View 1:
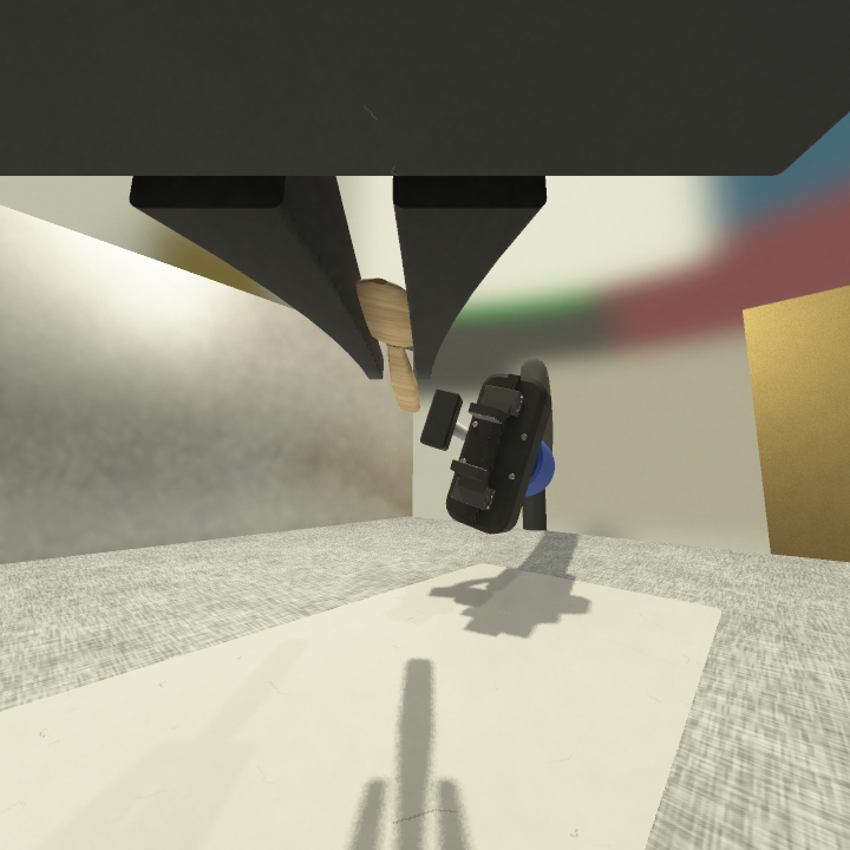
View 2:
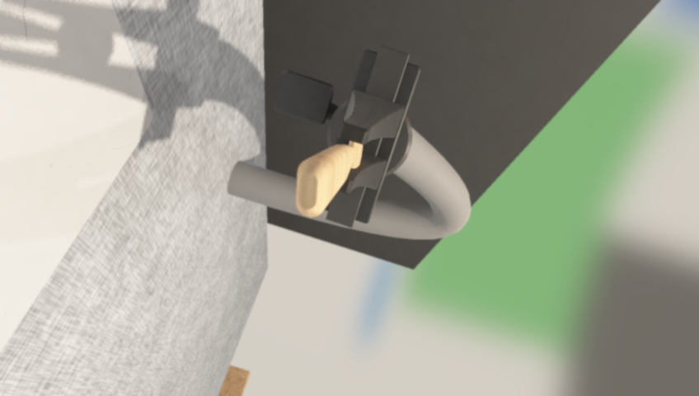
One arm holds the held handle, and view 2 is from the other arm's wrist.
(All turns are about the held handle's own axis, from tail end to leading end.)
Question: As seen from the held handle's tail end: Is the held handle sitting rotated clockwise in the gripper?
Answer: yes

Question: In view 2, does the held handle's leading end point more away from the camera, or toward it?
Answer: toward

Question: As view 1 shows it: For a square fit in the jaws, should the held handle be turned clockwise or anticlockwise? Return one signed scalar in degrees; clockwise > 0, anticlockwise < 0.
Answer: -13

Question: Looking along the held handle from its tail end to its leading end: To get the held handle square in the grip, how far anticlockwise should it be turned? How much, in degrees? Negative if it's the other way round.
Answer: 13
